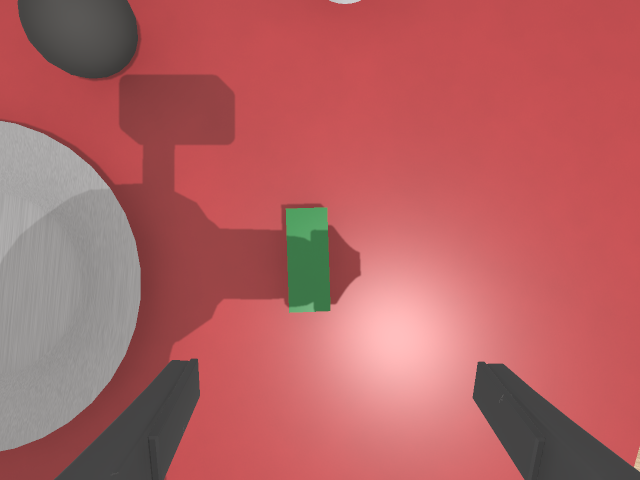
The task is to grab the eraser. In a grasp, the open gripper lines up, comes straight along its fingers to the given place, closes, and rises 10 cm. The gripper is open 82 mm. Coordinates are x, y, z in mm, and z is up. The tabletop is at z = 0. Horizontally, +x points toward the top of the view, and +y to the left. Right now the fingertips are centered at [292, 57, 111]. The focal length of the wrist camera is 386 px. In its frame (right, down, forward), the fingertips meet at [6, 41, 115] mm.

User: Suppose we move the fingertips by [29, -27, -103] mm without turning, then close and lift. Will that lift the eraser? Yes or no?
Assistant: No
